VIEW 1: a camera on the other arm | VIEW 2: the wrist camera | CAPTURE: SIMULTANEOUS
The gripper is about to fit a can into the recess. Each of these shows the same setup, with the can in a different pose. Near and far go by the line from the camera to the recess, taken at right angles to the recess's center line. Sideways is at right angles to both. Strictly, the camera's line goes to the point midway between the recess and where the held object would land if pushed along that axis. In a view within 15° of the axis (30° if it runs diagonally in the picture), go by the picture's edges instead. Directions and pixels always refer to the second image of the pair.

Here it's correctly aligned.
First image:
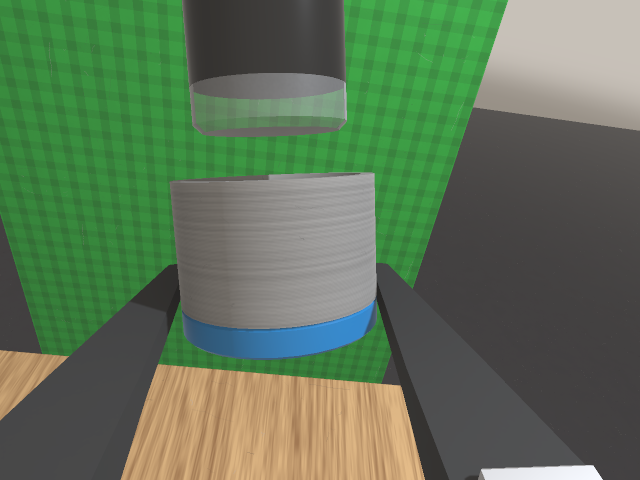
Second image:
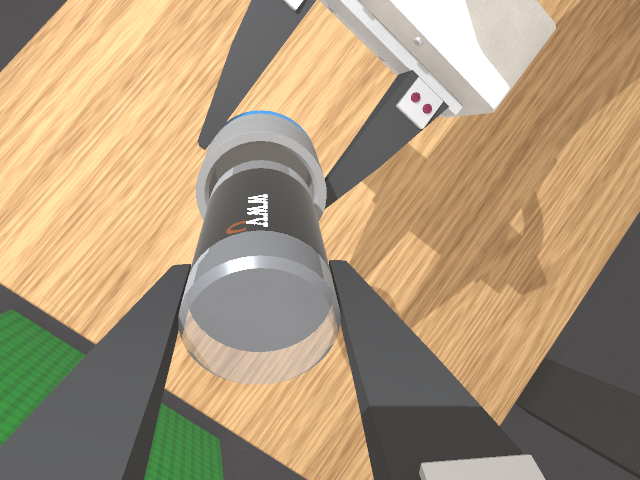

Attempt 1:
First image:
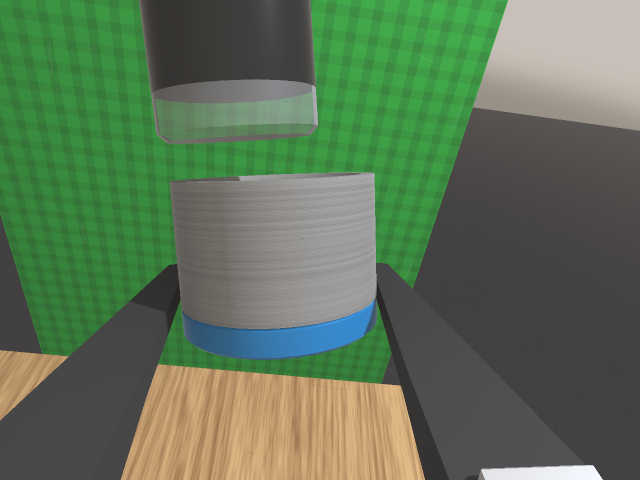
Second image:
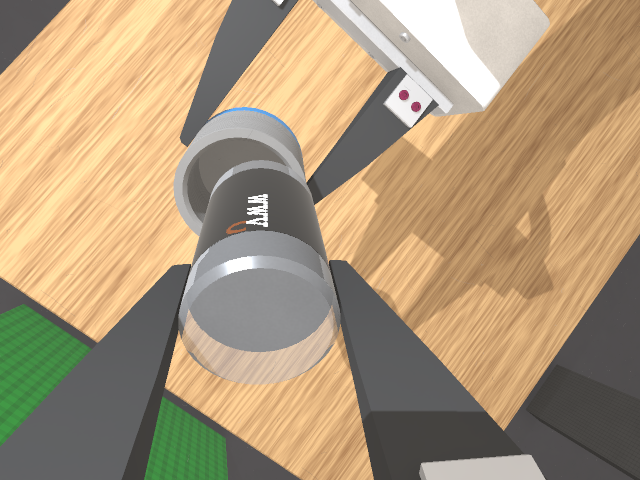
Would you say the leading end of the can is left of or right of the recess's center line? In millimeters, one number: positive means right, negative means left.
8.6

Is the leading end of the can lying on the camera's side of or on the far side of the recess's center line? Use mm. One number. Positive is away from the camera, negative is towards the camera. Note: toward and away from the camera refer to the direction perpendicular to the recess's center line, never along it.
0.2

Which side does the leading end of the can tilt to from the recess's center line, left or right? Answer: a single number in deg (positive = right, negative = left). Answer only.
-2
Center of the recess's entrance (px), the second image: x=241, y=194
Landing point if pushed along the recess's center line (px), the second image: x=263, y=198

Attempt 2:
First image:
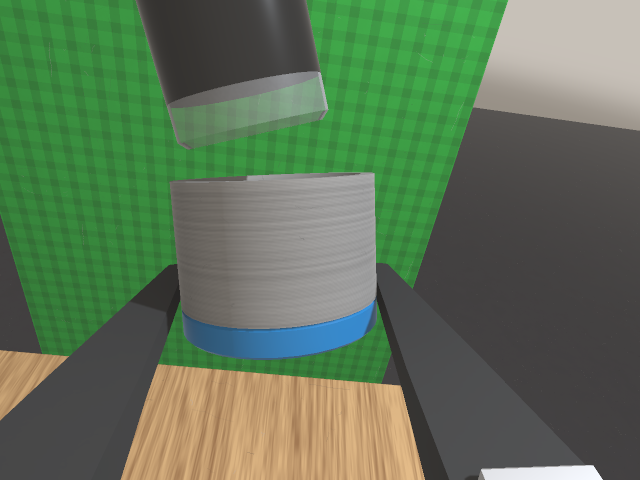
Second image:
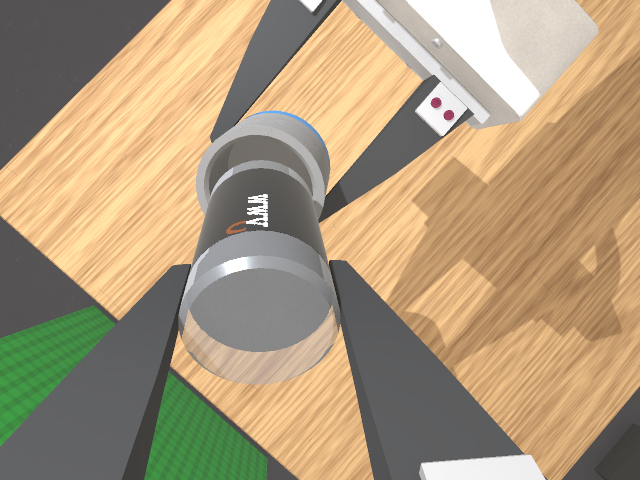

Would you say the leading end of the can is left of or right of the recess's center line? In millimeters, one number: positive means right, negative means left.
3.9

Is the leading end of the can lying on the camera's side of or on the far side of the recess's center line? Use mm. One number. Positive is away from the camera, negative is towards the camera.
0.7

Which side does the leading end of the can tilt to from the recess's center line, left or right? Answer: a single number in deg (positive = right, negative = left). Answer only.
-11
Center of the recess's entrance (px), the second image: x=259, y=192
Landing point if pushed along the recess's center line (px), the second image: x=267, y=198

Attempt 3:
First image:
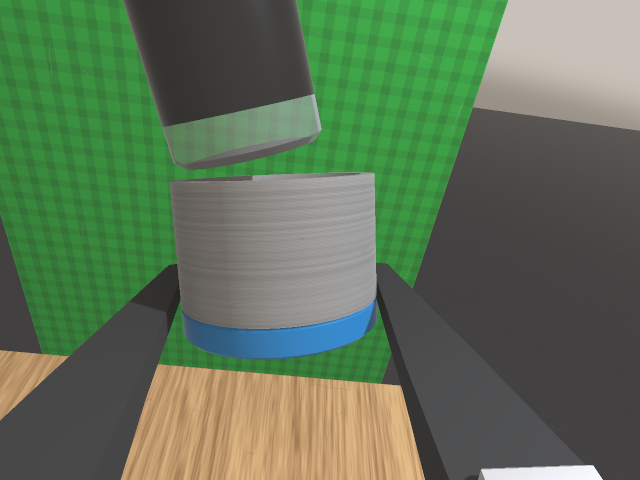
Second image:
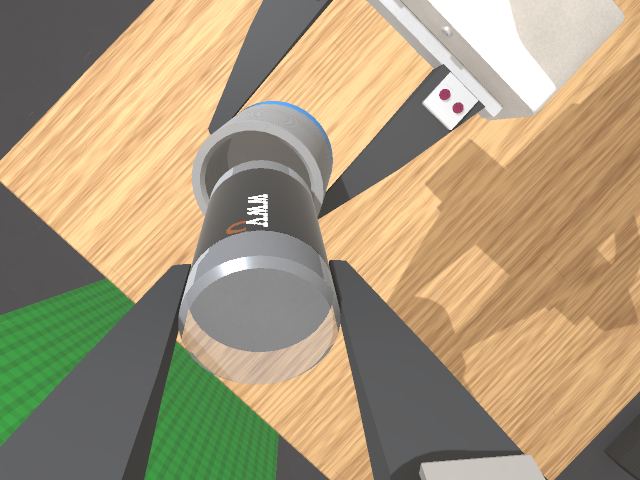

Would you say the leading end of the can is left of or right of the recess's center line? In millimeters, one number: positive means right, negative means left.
3.4

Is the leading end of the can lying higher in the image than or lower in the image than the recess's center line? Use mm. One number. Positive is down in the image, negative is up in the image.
5.0

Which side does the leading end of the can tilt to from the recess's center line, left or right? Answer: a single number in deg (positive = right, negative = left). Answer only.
-13
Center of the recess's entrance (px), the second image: x=256, y=188
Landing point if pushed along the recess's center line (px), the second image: x=266, y=201

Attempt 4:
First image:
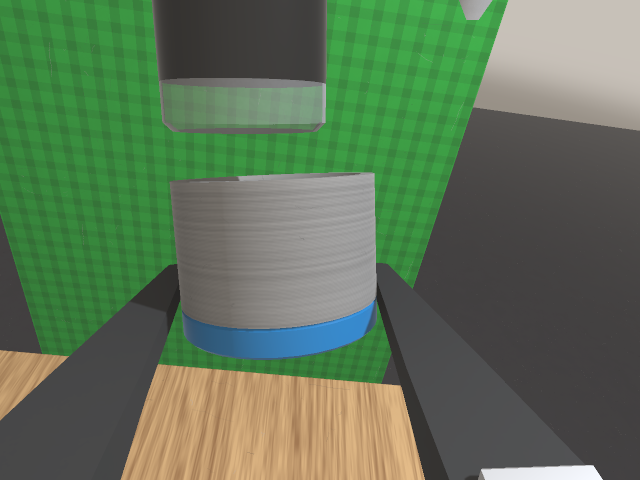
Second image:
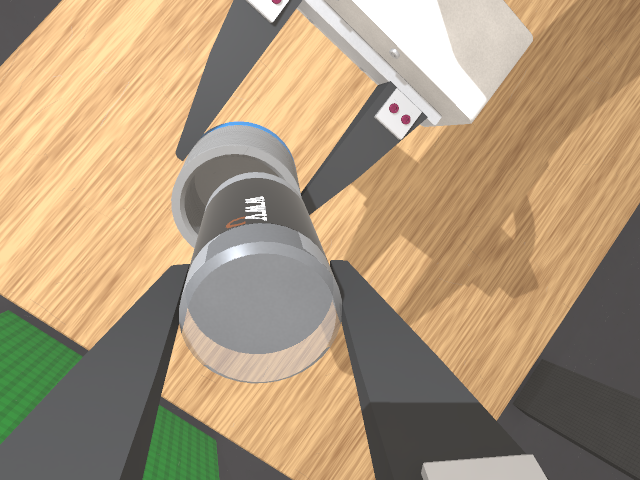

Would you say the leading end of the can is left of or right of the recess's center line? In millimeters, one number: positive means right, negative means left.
7.5

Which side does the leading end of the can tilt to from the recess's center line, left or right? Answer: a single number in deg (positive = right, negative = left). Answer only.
-2
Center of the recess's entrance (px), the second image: x=237, y=208
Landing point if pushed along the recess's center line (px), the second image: x=256, y=208
